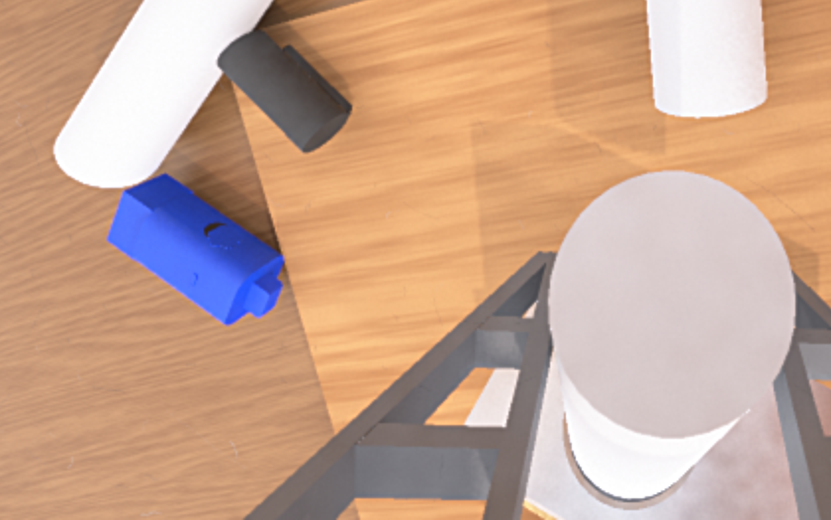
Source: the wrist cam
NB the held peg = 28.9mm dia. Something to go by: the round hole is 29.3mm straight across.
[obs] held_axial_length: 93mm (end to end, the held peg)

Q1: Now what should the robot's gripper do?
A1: It's lined up and straight, so push it straight in.
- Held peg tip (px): (637, 413)
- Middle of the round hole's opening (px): (634, 419)
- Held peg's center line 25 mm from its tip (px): (643, 392)

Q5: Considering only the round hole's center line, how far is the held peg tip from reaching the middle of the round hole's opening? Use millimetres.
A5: Hard to tell when looking along the axis: roughly 3 to 23 mm. A look from the side would settle it.
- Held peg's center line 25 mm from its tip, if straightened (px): (643, 392)
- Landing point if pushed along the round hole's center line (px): (634, 419)
